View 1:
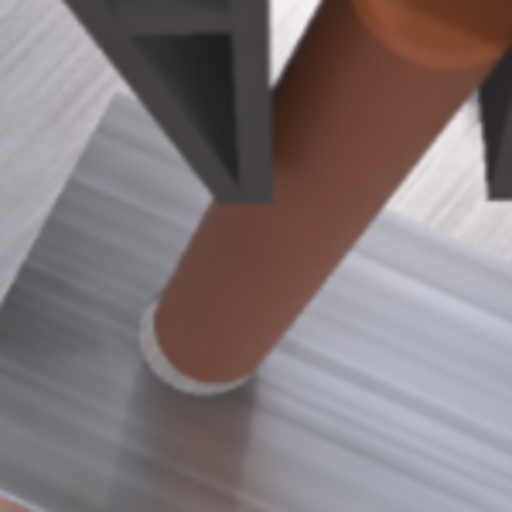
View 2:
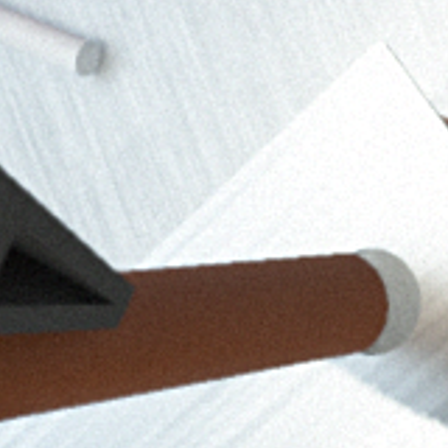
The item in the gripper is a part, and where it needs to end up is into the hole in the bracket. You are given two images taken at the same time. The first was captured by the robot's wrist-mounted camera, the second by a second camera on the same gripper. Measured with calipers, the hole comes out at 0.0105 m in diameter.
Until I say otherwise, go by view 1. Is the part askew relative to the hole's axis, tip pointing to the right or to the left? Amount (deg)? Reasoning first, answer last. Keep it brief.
Tip at (212, 327)
50 mm back along its center line: (379, 71)
If it were straight, that would be at (273, 0)
The difference has a component of 117.0 px to the right
At about 17.65 px/mm, that's 117.0 / 17.65 = 6.6 mm
Its back end leans asin(6.6 / 50) = 8° that way, so its tip points to the left
So: left, 8°

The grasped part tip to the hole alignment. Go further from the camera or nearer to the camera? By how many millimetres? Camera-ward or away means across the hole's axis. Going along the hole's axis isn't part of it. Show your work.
View 1: tip at (212, 327), hole at (203, 334)
View 2: tip at (347, 303), hole at (371, 301)
Let g be the gap along the axis, d the offset away from view 1's camera, and s the offset to the right in view 1
s ≈ 0.7 mm
In view 1 it looks 0.7 mm out along the axis: 0.37 g + 0.93 d - 0.01 s = 0.7
In view 2 it looks 2.2 mm out along the axis: 0.42 g - 0.71 d + 0.56 s = 2.2
Solving: g = 3.3 mm, d = -0.6 mm
So: further, 0.6 mm

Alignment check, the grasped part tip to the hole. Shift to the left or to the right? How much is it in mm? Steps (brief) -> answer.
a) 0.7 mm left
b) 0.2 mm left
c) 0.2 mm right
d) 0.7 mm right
Tip at (212, 327), hole at (203, 334)
Gap along the axis ≈ 3.4 mm
Pushed straight in, it lands at (209, 342)
Its miss has a component of 8.0 px to the right
Scale that way ≈ 12.24 px/mm
Offset = 8.0 / 12.24 = 0.7 mm
So: a

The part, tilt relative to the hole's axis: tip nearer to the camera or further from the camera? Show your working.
Tip at (212, 327)
50 mm back along its center line: (379, 71)
If it were straight, that would be at (273, 0)
The difference has a component of 45.4 px nearer to the camera
At about 14.99 px/mm, that's 45.4 / 14.99 = 3.0 mm
Its back end leans asin(3.0 / 50) = 3° that way, so its tip points further from the camera
So: further

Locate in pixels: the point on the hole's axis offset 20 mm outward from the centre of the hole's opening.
(221, 232)

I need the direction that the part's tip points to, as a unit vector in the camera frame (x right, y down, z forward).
[-0.17, 0.24, 0.96]

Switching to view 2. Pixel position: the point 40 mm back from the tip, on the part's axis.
(44, 344)

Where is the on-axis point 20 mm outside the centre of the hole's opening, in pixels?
(271, 303)

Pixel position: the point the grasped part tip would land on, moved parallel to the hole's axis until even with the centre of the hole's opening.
(363, 302)

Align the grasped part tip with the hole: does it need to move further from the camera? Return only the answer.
no

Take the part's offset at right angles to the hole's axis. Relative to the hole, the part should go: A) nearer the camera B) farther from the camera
A
